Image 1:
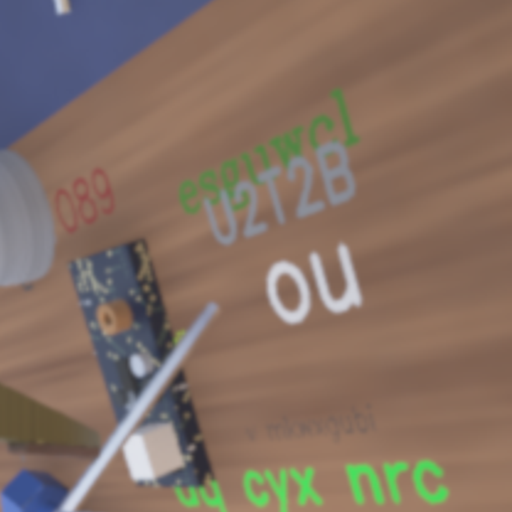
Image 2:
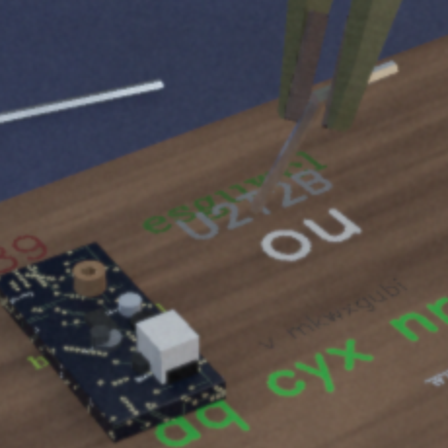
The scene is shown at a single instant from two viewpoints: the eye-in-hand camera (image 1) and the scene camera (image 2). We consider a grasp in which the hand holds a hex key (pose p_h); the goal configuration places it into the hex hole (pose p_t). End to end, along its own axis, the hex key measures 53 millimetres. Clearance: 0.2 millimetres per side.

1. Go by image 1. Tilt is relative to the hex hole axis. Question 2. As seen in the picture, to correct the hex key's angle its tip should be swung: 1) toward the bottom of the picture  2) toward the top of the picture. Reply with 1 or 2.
1
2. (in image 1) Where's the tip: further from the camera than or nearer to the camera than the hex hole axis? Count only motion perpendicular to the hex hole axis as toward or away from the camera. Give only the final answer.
nearer
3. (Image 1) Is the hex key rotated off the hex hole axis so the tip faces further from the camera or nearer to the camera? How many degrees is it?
4° nearer
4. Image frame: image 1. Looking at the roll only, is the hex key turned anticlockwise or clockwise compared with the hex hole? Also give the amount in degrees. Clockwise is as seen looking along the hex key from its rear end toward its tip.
Unclear from this view: somewhere between 13° clockwise and 30° anticlockwise. A closer look or another angle would help.
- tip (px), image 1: [214, 306]
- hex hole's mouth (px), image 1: [106, 319]
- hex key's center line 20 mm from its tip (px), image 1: [158, 384]
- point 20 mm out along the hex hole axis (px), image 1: [31, 344]
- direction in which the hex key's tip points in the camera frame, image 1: [0.52, -0.79, 0.33]
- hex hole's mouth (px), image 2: [89, 270]
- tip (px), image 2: [255, 208]
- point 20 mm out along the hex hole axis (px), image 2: [84, 196]
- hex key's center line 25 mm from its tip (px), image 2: [285, 157]
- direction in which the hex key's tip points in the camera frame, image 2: [-0.17, 0.38, 0.91]
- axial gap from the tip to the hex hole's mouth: 2.0 mm
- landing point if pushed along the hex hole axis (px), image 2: [255, 216]
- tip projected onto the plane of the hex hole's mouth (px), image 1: [222, 303]
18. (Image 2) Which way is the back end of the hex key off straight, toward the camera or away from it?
Toward the camera, by 28°.
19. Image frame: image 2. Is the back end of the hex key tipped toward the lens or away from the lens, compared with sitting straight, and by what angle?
Toward the lens, 28°
